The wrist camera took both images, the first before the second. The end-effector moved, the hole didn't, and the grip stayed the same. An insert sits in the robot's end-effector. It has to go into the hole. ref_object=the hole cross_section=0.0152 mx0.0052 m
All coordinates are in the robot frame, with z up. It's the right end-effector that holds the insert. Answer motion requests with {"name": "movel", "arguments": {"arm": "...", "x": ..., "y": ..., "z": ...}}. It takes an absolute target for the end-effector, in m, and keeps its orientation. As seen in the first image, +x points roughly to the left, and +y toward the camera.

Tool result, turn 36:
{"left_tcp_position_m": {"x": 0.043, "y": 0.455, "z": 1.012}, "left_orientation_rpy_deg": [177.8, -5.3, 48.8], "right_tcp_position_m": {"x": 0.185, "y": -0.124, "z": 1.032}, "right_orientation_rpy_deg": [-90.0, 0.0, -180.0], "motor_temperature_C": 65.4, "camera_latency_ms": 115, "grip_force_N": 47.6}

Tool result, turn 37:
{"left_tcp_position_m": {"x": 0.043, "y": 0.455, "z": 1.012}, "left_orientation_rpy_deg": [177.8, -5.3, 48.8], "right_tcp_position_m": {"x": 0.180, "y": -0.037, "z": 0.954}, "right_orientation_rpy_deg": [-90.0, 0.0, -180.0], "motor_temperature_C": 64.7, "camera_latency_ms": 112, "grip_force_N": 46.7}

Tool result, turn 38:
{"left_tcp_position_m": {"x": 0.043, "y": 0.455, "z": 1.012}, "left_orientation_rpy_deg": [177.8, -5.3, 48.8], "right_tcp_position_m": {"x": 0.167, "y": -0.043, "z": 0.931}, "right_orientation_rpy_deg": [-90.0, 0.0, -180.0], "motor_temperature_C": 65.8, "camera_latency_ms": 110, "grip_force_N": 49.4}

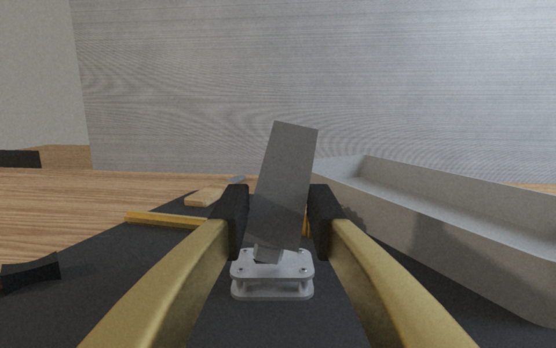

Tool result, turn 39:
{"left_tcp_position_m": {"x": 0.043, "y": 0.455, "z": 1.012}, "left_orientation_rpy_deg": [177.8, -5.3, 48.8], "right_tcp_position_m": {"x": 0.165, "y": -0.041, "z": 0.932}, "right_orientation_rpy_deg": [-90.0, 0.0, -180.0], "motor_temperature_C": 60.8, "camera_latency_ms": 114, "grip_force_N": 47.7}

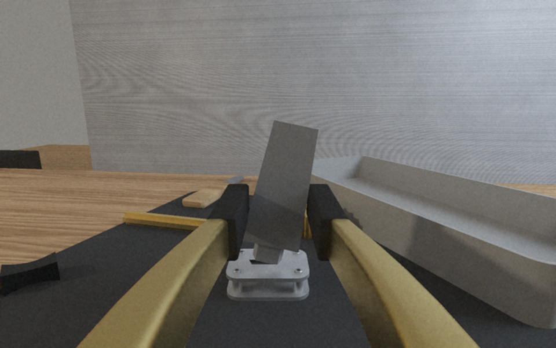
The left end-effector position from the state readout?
{"x": 0.043, "y": 0.455, "z": 1.012}
